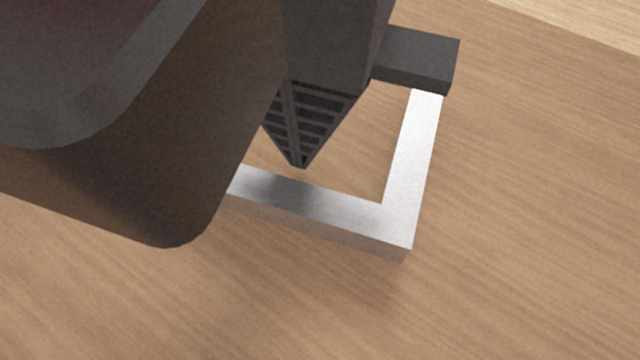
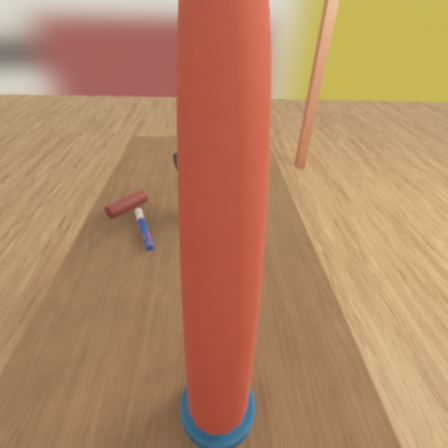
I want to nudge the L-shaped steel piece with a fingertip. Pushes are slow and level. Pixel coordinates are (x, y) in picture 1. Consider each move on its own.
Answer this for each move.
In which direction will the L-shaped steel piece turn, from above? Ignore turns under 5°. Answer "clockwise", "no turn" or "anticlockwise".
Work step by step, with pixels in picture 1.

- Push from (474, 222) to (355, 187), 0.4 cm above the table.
Center of mass: (346, 178)
Looking along the push, its line passes 0.1 cm left of the center of mass.
That leaves almost no lever to turn it.
Answer: no turn

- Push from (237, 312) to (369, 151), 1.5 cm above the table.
Center of mass: (346, 178)
Looking along the push, its line passes 0.2 cm right of the center of mass.
That leaves almost no lever to turn it.
Answer: no turn

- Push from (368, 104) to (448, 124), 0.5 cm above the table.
Center of mass: (346, 178)
Looking along the push, its line passes 5.5 cm left of the center of mass.
Pushing on the left turns it clockwise.
Answer: clockwise

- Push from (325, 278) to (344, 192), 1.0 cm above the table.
Center of mass: (346, 178)
The line of the push goes through the center of mass.
That leaves almost no lever to turn it.
Answer: no turn

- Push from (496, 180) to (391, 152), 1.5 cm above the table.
Center of mass: (346, 178)
Looking along the push, its line passes 1.9 cm right of the center of mass.
Pushing on the right turns it counterclockwise.
Answer: anticlockwise

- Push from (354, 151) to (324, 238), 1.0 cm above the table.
Center of mass: (346, 178)
Looking along the push, its line passes 0.1 cm right of the center of mass.
That leaves almost no lever to turn it.
Answer: no turn

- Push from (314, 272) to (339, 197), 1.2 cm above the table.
Center of mass: (346, 178)
The line of the push goes through the center of mass.
That leaves almost no lever to turn it.
Answer: no turn

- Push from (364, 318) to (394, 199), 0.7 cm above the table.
Center of mass: (346, 178)
Looking along the push, its line passes 2.5 cm right of the center of mass.
Pushing on the right turns it counterclockwise.
Answer: anticlockwise
